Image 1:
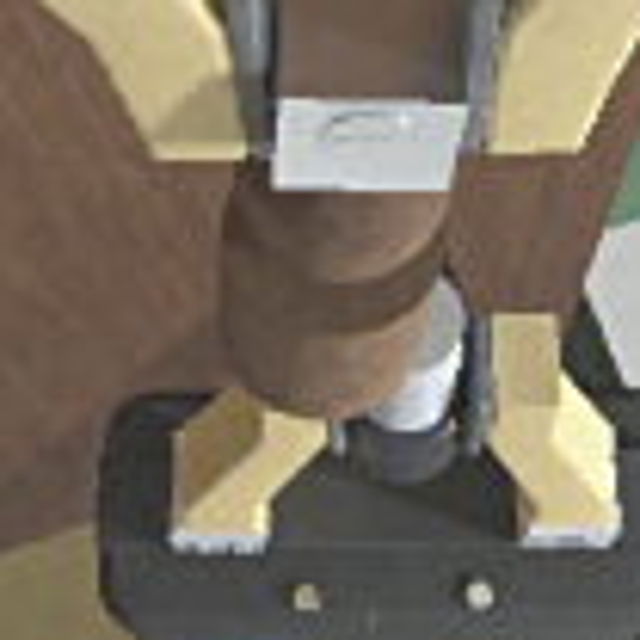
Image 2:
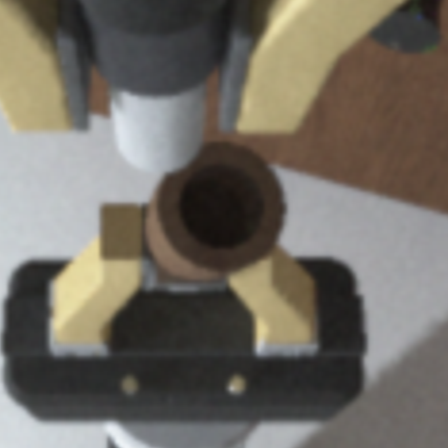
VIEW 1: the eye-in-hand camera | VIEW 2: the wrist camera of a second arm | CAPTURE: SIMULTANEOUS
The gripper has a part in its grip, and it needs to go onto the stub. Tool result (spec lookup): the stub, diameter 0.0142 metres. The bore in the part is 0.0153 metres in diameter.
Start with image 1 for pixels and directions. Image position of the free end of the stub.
(408, 319)

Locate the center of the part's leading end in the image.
(319, 326)

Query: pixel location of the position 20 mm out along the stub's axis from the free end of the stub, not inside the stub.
(411, 270)

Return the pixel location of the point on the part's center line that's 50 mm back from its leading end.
(357, 76)

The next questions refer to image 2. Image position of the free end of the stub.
(159, 131)

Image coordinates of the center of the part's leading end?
(221, 206)

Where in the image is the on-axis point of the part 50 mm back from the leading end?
(188, 235)

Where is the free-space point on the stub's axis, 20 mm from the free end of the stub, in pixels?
(161, 173)

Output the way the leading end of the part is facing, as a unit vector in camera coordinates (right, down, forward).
[0.08, -0.23, -0.97]

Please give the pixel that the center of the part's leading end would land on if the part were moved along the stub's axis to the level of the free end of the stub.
(226, 168)

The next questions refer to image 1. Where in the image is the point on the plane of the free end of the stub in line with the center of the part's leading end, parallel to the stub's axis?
(325, 369)

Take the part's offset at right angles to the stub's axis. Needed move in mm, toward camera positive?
-6 mm

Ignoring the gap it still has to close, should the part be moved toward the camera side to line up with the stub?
No

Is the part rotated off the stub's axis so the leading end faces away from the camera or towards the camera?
towards

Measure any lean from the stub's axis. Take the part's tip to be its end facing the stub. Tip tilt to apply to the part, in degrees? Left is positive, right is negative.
-6.0°

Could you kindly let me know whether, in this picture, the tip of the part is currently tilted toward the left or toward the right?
The tip is tilted toward the left.

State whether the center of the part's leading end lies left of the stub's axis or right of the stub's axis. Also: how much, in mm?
left, 11 mm

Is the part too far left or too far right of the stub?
left
